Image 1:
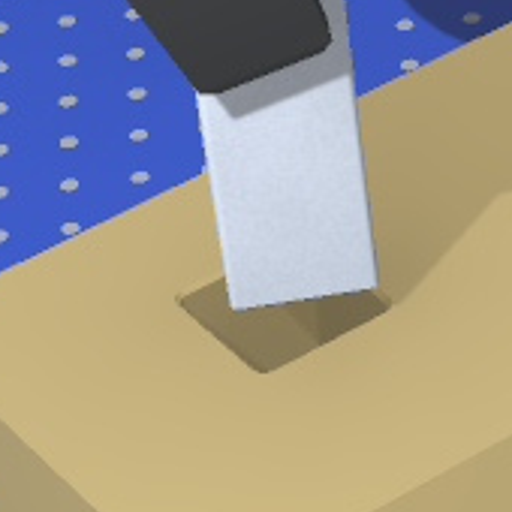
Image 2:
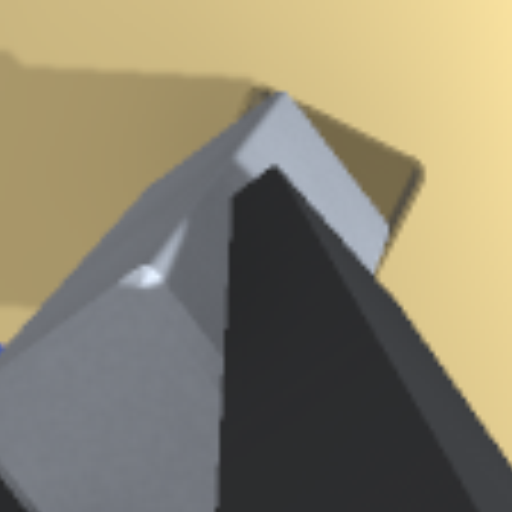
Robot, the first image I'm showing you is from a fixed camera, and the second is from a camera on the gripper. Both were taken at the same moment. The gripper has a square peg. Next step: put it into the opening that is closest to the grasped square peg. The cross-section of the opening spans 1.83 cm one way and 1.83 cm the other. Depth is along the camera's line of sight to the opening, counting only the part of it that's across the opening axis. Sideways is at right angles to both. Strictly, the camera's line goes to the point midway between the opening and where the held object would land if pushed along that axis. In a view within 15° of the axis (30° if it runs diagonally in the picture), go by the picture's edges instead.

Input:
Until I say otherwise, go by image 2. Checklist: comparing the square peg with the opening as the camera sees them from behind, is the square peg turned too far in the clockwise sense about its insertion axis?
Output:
Yes
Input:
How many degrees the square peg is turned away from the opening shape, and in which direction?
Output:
27.2° clockwise
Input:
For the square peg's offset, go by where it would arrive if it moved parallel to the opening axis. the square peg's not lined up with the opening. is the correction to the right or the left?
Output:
to the right
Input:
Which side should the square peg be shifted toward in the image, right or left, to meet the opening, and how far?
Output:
Right, 2.8 mm
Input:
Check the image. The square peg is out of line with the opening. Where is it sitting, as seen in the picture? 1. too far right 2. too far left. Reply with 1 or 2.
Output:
2
